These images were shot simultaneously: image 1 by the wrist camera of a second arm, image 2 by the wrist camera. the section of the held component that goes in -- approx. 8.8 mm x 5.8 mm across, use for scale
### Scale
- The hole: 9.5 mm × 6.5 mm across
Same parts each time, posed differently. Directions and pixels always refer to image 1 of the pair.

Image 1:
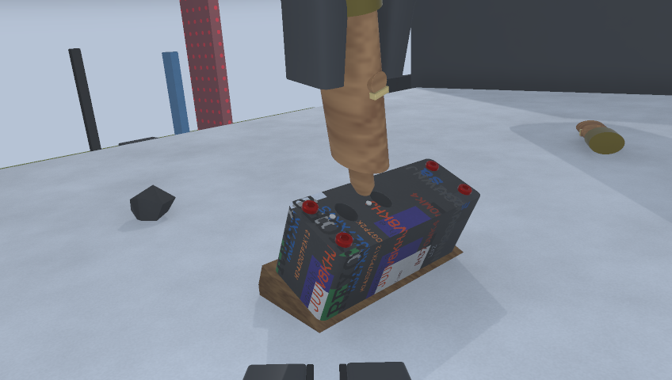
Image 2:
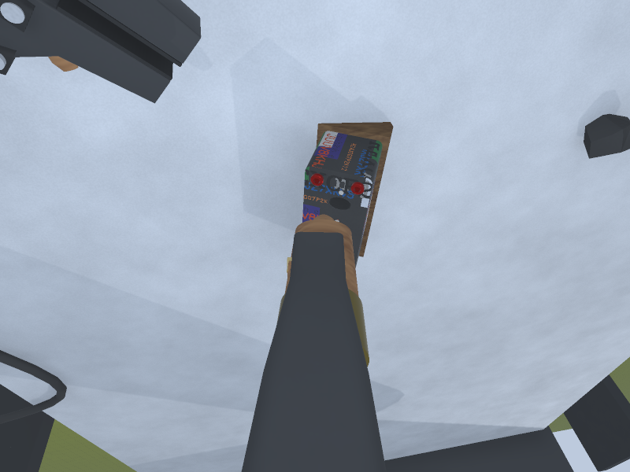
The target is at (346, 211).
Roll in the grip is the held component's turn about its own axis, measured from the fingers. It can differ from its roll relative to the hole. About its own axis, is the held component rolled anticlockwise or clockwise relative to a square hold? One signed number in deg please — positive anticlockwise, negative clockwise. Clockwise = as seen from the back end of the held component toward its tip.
-2
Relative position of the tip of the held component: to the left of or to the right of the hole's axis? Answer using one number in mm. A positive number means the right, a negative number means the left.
3
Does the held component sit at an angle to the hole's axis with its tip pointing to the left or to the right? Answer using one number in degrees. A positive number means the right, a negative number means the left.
20

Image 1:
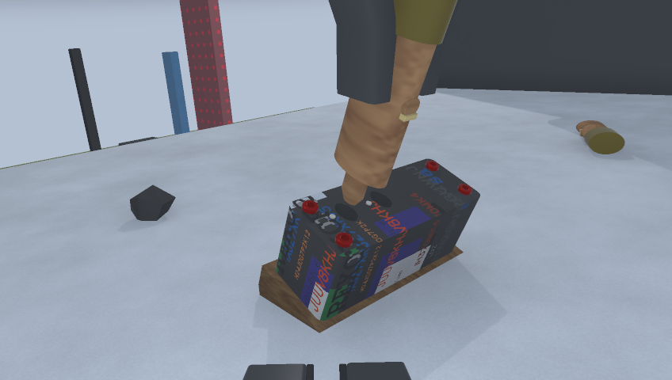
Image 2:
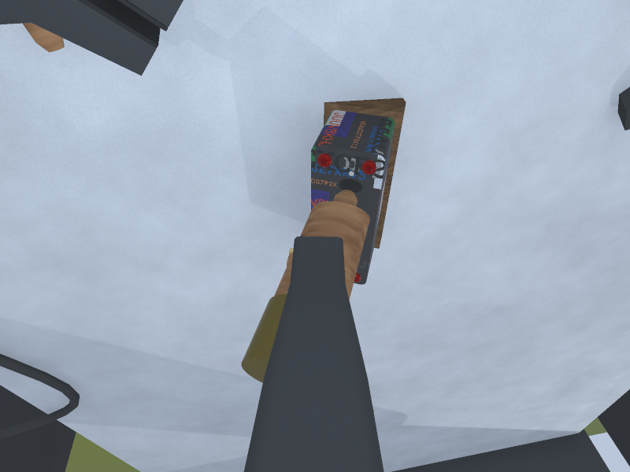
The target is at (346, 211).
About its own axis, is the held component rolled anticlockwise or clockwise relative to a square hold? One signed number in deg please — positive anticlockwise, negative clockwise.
0
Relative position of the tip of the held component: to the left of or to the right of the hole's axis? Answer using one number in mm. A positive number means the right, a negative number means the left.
0
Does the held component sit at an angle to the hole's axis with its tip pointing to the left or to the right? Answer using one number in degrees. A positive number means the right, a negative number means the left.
0

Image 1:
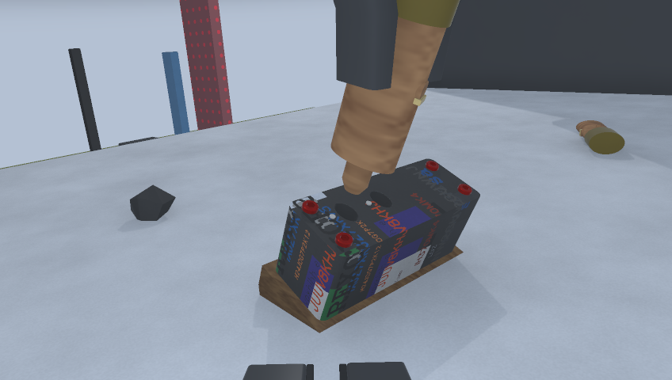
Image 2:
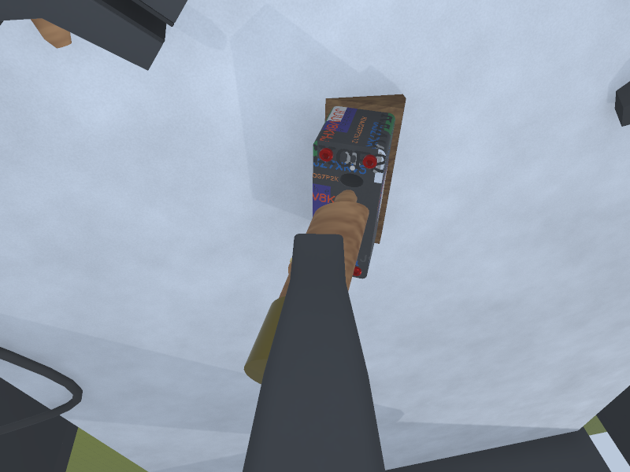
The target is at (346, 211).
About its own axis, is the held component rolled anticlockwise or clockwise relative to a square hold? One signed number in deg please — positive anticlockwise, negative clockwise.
24
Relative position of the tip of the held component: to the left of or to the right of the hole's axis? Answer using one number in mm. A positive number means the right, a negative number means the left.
0
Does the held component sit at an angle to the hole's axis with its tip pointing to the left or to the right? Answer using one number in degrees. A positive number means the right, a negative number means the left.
0

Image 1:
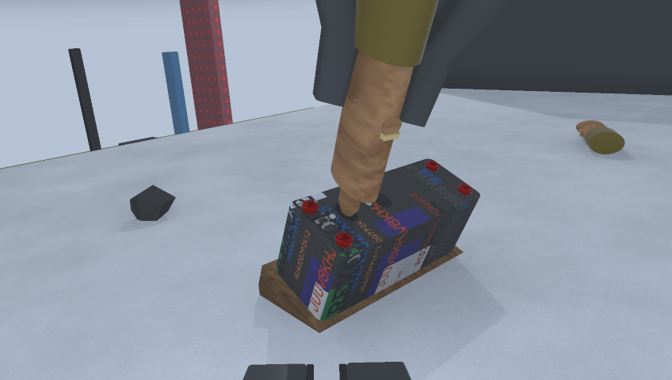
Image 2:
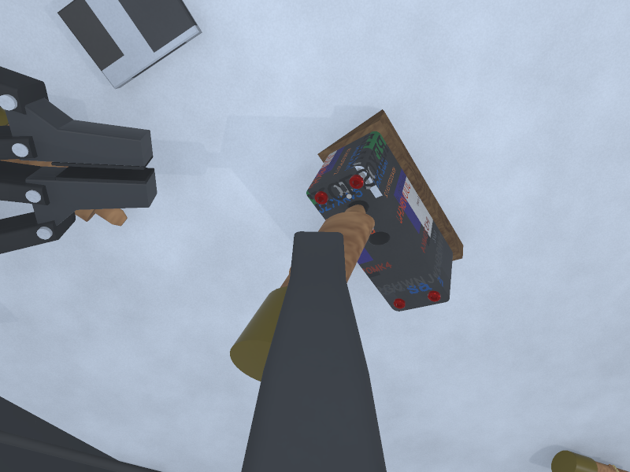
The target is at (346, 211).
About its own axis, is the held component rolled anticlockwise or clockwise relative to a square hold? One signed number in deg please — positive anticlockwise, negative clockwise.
29
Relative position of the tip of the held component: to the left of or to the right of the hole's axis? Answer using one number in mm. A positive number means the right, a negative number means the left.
0
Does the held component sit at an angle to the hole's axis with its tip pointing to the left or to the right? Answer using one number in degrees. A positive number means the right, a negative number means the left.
3

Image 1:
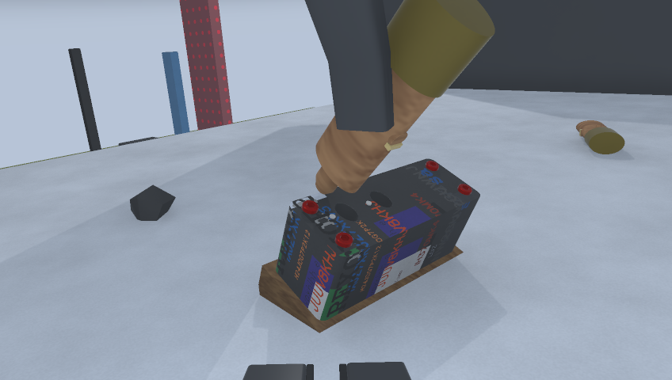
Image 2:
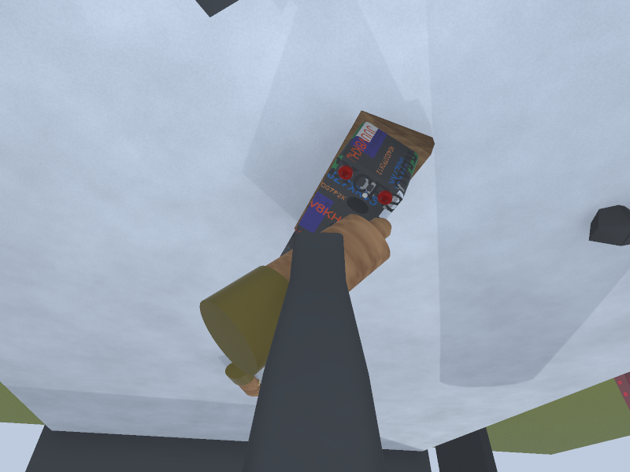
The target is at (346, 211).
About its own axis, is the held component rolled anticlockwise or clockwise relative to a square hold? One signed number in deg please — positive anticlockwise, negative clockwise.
-21
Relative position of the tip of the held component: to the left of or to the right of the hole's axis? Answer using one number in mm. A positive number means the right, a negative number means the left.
-10
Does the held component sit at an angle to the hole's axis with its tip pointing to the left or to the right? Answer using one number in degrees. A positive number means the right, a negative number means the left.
-15
